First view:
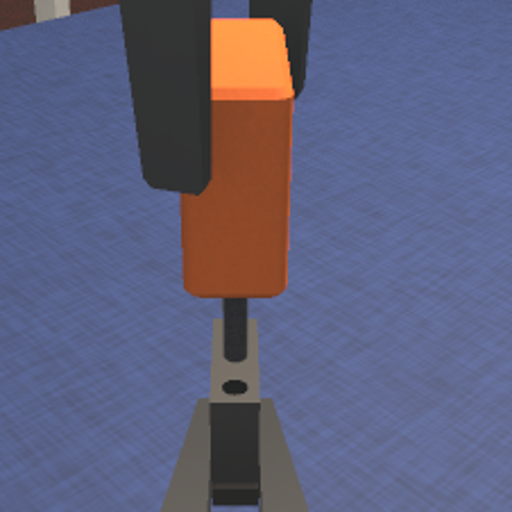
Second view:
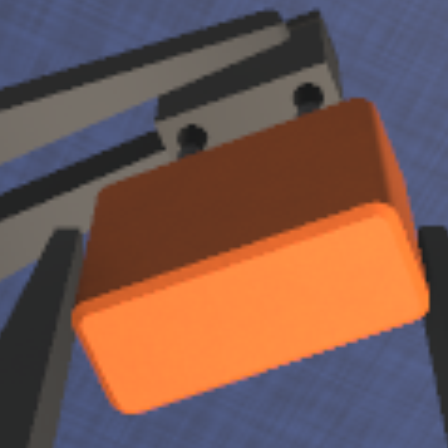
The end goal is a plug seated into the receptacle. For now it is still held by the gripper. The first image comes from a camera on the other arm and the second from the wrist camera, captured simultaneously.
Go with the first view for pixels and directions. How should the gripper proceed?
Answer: It's lined up and straight, so guide it straight in.
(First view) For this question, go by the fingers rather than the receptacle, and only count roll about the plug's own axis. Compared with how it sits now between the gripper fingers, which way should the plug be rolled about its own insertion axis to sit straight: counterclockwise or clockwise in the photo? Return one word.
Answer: clockwise
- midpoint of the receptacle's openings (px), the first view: (235, 357)
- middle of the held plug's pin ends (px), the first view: (235, 328)
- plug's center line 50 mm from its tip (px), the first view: (235, 61)
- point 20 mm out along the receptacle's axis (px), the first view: (234, 265)
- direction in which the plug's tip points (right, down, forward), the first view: [0.00, 0.85, 0.52]
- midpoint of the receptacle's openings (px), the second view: (250, 118)
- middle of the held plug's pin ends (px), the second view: (250, 135)
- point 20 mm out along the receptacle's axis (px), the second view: (249, 174)
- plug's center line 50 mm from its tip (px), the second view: (250, 308)
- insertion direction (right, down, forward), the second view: [-0.01, -0.36, 0.93]
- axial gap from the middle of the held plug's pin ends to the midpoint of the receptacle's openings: 0.65 cm
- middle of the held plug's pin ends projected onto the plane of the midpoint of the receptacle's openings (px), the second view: (250, 118)
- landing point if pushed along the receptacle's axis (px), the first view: (235, 357)
